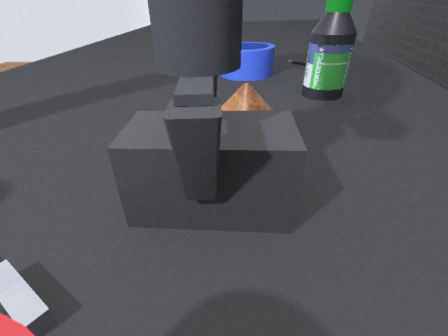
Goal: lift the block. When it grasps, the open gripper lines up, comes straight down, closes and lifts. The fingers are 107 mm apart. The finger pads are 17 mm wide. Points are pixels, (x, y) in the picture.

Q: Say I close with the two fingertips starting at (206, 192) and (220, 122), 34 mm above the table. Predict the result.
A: It's held firmly, and lifts cleanly.
